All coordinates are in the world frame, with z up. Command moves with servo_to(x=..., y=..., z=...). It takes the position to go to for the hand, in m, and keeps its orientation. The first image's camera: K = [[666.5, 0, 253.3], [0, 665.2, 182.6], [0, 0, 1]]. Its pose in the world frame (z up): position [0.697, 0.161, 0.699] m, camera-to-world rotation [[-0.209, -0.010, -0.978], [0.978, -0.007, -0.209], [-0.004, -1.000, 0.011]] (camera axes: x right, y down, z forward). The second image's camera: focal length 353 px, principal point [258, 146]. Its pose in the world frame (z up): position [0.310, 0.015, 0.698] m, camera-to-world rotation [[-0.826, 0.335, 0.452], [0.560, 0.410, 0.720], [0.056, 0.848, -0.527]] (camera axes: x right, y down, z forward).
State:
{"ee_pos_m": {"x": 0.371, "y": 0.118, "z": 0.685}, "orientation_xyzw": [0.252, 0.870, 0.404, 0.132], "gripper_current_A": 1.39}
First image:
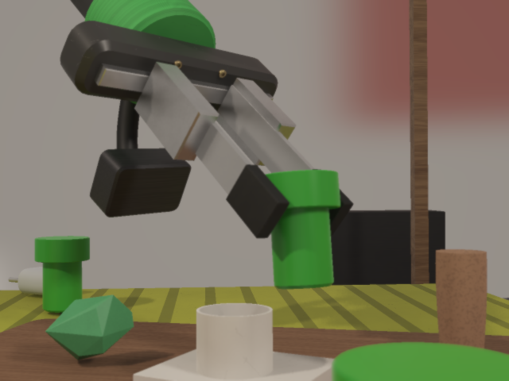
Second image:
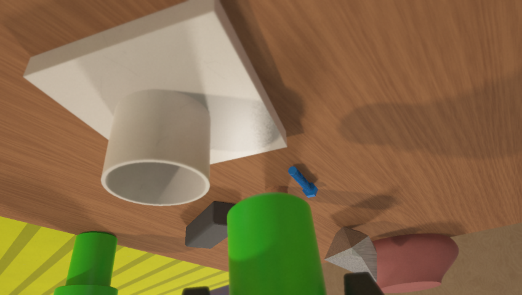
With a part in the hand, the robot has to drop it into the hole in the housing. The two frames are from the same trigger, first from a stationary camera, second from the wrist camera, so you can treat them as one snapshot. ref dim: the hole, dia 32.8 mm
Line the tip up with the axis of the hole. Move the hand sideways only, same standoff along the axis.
servo_to(x=0.397, y=0.089, z=0.685)
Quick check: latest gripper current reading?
1.39 A
